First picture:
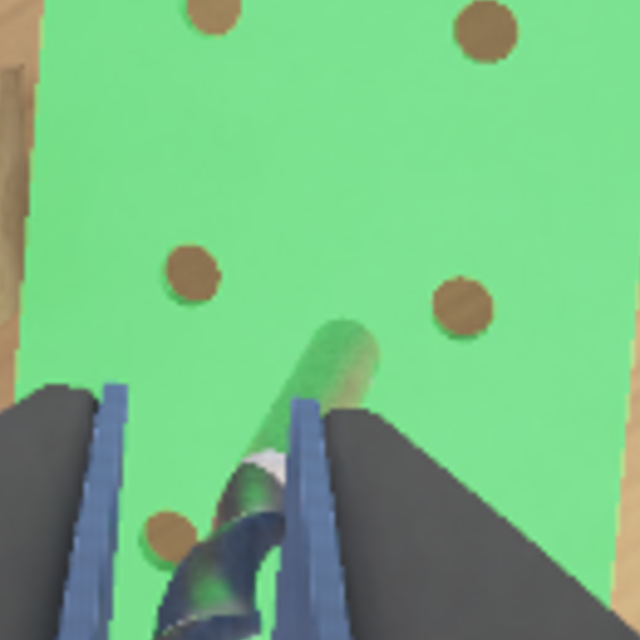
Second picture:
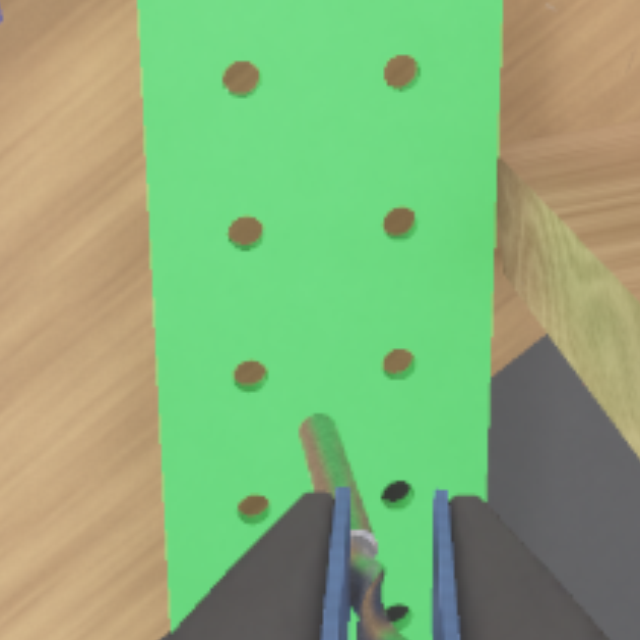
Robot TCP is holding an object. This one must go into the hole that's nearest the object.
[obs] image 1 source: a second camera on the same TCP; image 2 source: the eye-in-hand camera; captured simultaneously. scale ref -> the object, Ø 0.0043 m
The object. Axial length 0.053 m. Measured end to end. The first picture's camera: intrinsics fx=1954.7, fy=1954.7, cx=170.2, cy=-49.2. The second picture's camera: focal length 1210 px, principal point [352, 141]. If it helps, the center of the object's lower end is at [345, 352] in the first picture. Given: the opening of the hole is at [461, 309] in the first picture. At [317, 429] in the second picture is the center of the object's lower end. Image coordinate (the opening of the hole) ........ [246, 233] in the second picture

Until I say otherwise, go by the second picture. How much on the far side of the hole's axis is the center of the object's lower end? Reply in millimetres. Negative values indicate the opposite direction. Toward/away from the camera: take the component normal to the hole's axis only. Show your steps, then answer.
The second picture: leading end at [317, 429], hole at [246, 233]
The first picture: leading end at [345, 352], hole at [461, 309]
Let g be the gap along the axis, d the offset away from the second picture's camera, and s the offset to the right in the second picture
s ≈ 2.4 mm
In the second picture it looks 22.4 mm out along the axis: 0.36 g + 0.93 d - 0.02 s = 22.4
In the first picture it looks 4.8 mm out along the axis: 0.22 g - 0.87 d + 0.45 s = 4.8
Solving: g = 44.4 mm, d = 7.0 mm
=> 7.0
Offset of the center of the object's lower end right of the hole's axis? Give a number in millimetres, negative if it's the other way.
2.4
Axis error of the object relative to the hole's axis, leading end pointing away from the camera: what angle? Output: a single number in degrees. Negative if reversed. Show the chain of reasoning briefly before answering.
Leading end at [317, 429]
30 mm back along its center line: [367, 592]
If it were straight, that would be at [366, 609]
The difference has a component of 15.5 px towards the camera
At about 9.9 px/mm, that's 15.5 / 9.9 = 1.6 mm
Its back end leans asin(1.6 / 30) = 3° that way, so its leading end points away from the camera
=> 3
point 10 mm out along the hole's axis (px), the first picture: [451, 336]
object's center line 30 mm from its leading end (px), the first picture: [245, 549]
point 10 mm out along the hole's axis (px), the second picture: [252, 260]
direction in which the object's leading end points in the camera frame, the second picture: [-0.17, -0.23, 0.96]
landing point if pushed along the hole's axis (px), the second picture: [274, 272]
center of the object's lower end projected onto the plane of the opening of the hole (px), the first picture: [420, 226]
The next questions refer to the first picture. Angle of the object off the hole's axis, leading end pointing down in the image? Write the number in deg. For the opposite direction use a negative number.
-3
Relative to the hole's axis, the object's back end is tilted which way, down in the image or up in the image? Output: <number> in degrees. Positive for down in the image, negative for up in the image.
3
